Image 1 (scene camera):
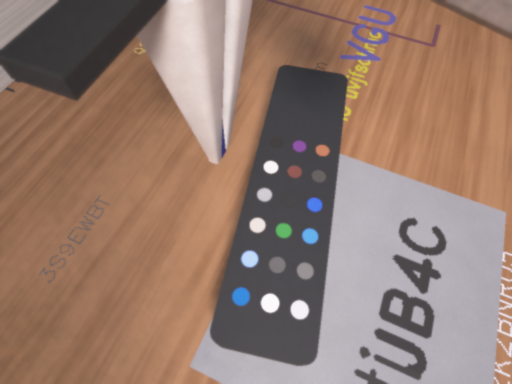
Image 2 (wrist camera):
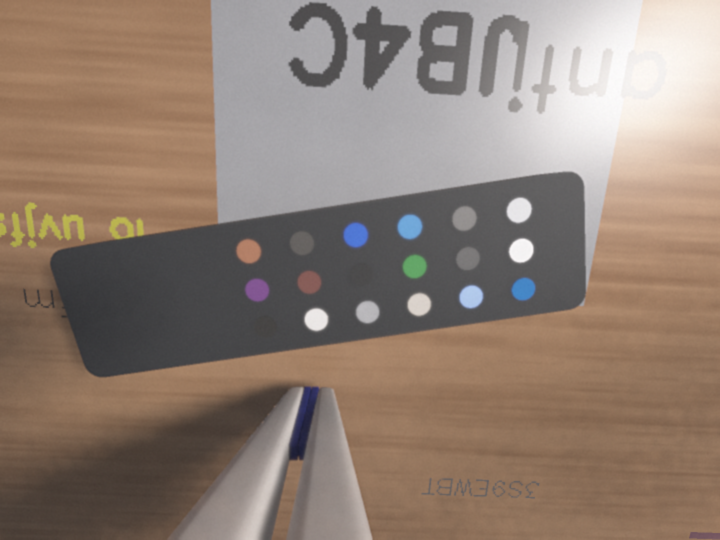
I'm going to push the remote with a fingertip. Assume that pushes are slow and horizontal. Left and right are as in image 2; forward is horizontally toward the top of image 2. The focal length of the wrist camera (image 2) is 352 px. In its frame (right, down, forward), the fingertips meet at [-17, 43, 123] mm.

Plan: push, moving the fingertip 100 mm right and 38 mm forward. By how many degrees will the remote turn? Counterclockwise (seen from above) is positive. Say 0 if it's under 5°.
0
